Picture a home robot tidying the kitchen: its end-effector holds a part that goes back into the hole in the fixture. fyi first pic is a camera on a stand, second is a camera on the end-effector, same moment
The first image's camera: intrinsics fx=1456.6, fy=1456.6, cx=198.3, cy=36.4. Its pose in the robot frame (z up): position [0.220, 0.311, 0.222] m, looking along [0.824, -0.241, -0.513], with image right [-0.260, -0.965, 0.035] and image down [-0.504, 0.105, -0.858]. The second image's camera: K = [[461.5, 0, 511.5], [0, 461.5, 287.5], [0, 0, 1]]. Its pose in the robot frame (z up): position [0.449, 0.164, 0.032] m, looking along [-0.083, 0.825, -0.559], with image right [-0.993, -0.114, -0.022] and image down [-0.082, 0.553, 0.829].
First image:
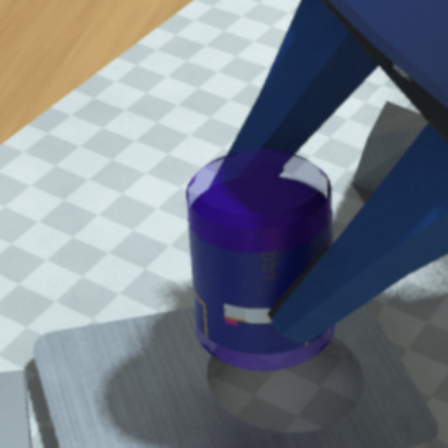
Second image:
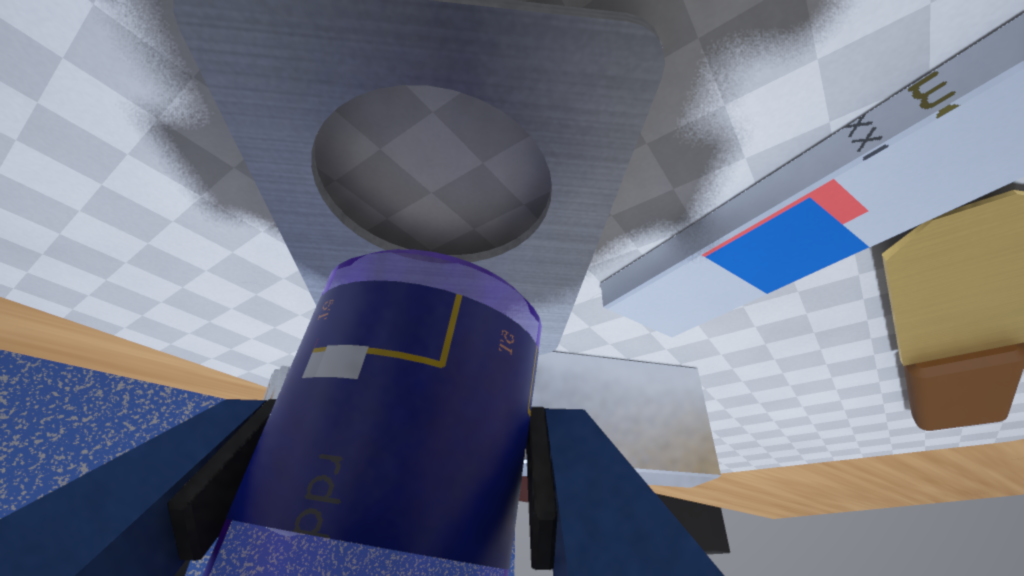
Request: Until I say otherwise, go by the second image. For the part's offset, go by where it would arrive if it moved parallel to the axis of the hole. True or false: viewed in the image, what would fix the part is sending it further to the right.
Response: False

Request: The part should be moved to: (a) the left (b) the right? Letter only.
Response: a

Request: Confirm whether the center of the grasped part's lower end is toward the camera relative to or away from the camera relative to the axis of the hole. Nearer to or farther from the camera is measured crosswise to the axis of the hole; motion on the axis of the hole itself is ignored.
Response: away

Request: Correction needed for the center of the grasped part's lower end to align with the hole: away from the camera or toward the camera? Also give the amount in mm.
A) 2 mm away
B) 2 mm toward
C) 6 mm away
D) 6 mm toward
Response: D
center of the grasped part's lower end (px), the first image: (265,332)
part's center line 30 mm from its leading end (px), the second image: (379,526)
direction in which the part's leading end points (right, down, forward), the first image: [0.06, 0.90, 0.42]
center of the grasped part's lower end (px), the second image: (439,304)
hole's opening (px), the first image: (285,374)
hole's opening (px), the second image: (434,193)
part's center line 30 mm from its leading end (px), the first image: (260,220)
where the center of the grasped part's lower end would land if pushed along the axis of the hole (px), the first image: (261,385)
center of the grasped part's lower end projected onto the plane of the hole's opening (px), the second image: (449,222)

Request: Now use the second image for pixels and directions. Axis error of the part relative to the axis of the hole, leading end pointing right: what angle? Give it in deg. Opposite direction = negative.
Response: 6.7

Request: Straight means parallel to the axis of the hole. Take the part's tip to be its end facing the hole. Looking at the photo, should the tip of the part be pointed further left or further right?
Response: It should be pointed further left.

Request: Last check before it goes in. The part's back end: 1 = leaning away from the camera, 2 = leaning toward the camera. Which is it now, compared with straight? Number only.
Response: 1

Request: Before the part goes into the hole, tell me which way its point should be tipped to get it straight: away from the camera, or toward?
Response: Away

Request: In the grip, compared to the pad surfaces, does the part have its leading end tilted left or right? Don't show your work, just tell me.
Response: right
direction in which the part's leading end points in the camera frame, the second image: [0.15, -0.85, 0.51]
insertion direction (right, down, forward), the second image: [0.02, -0.83, 0.56]
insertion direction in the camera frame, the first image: [-0.04, 0.86, 0.51]
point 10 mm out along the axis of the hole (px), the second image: (426,242)
